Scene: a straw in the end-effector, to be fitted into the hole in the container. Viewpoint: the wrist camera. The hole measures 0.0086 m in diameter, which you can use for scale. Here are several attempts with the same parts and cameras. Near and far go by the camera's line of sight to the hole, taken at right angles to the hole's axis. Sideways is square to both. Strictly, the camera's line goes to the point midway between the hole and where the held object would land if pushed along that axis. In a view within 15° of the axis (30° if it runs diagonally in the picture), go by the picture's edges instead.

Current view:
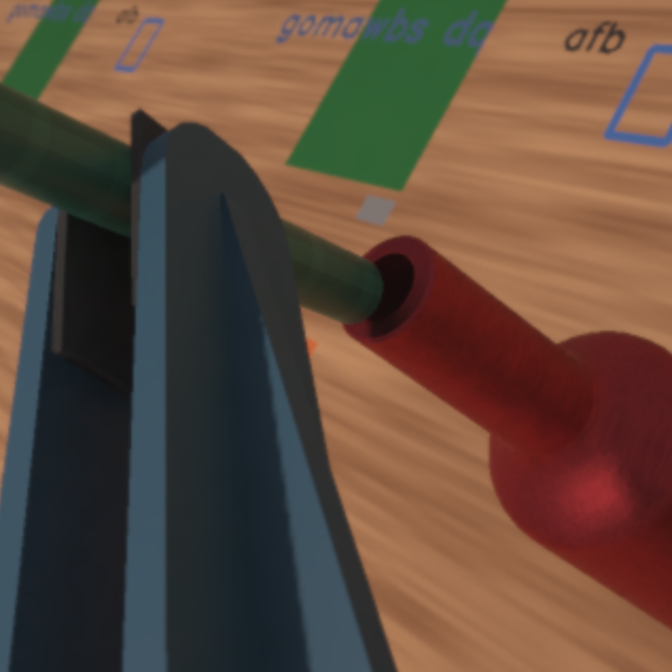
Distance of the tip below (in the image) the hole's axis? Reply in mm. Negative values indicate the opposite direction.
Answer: 2.4
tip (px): [352, 290]
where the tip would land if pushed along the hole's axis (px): [360, 296]

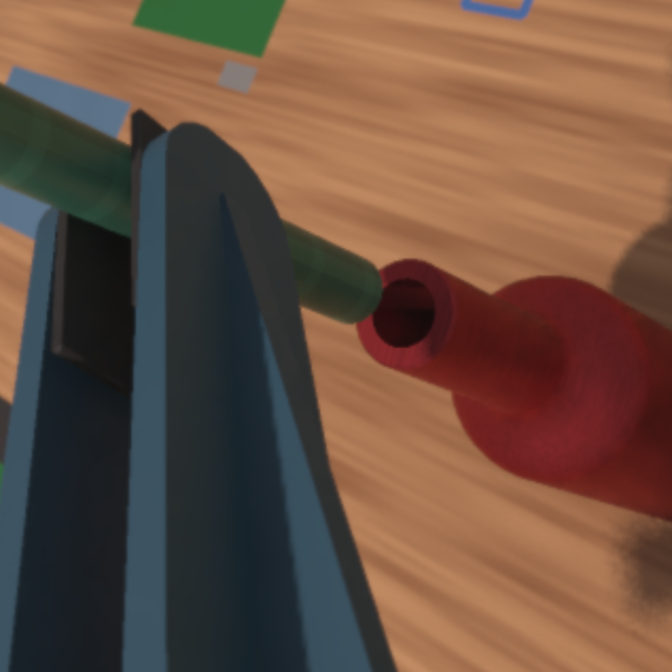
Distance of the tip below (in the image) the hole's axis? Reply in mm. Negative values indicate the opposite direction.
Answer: 0.0
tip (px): [352, 290]
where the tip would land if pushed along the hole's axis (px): [403, 312]

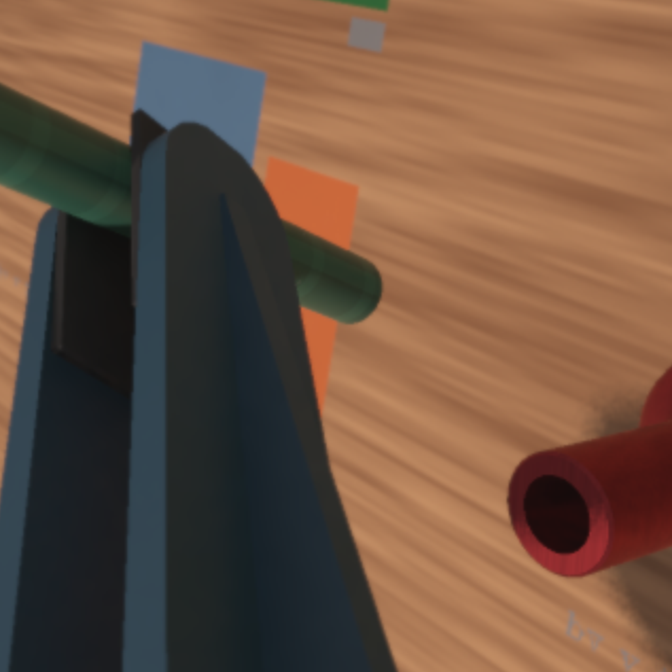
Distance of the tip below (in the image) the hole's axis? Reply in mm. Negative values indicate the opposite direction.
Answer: -28.0
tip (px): [352, 290]
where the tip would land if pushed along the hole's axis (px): [446, 281]

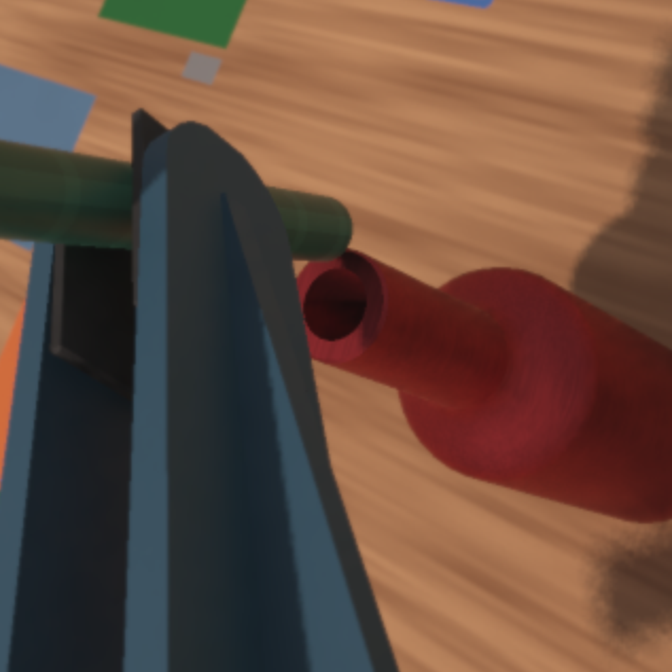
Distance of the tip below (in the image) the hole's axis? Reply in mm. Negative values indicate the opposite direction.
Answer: -7.5
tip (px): [322, 228]
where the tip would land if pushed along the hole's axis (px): [327, 231]

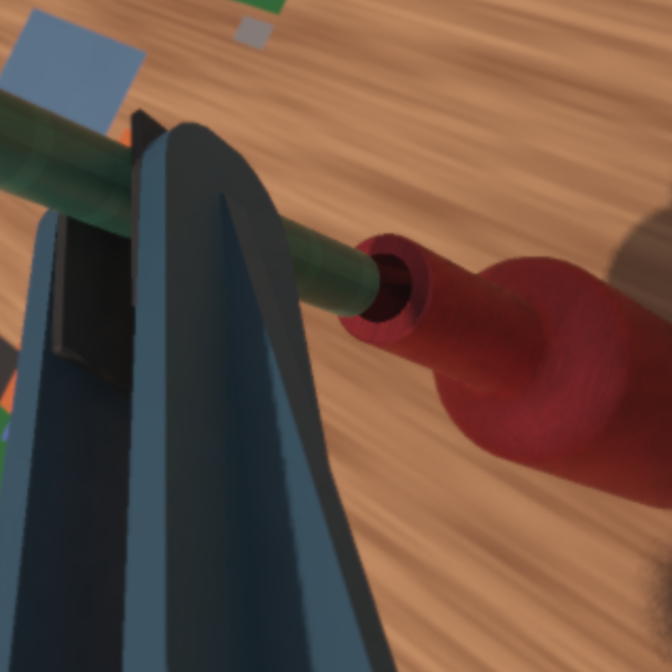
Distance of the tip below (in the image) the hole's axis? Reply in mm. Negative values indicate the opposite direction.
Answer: 1.1
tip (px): [349, 283]
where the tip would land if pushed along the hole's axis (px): [384, 299]

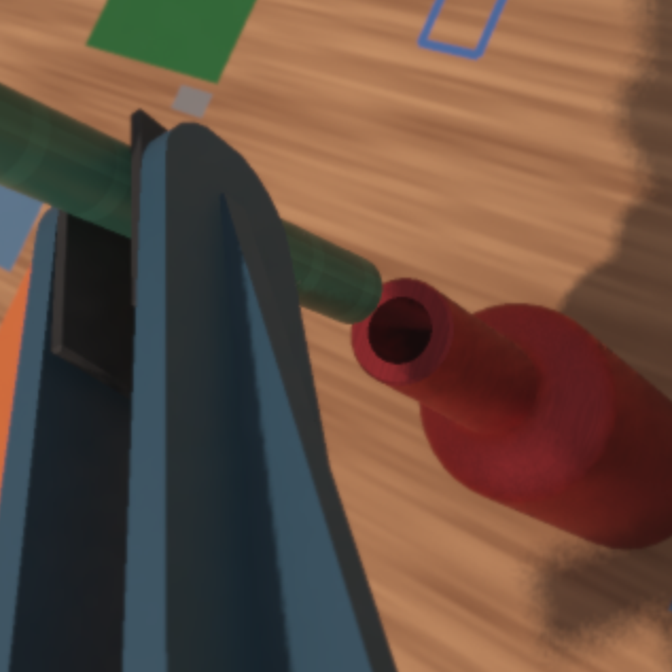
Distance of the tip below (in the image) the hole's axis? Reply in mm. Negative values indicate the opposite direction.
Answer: -1.1
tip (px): [352, 290]
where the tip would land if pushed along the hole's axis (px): [409, 326]

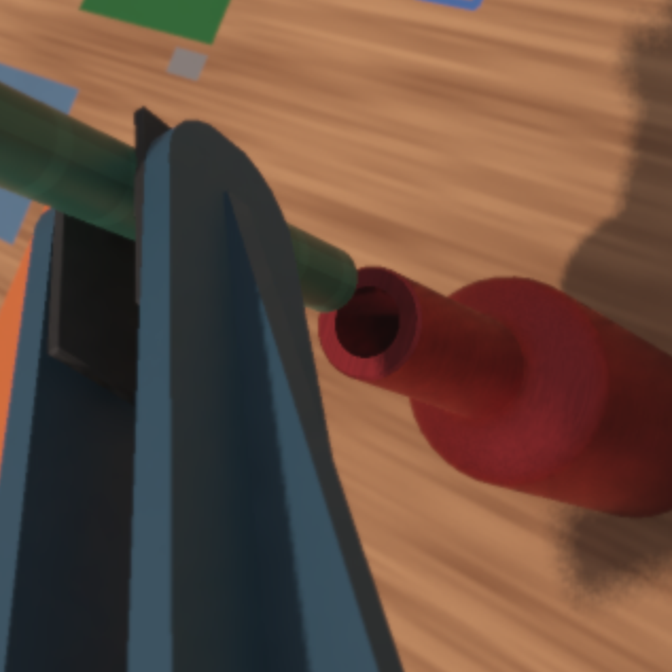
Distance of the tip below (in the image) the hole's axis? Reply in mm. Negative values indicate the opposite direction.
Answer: -2.8
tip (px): [326, 279]
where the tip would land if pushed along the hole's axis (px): [351, 290]

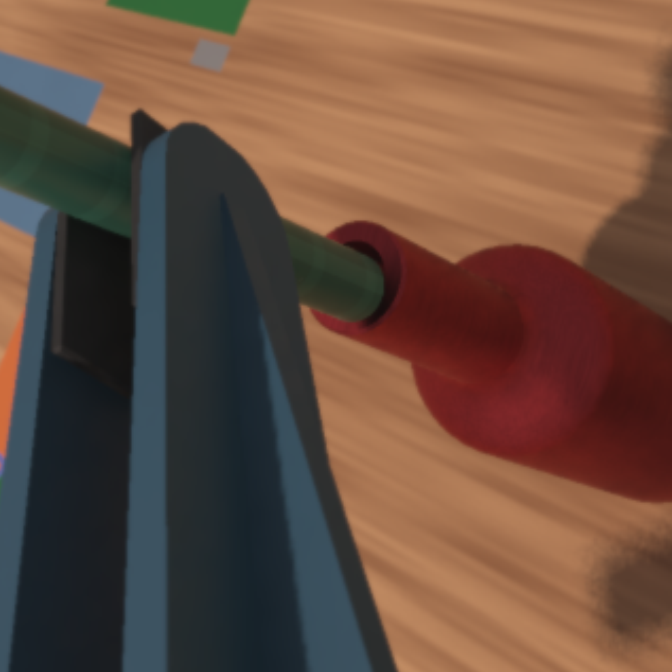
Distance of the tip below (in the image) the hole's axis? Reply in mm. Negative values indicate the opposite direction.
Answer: 1.2
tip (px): [353, 288]
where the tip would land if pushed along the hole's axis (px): [360, 290]
